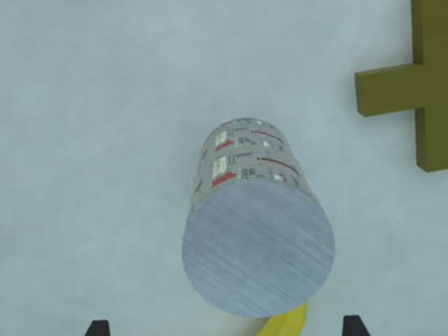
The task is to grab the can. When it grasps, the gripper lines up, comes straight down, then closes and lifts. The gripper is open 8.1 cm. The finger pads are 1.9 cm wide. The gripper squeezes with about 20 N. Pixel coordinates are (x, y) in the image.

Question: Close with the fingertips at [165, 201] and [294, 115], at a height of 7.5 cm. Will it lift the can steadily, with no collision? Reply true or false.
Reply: false
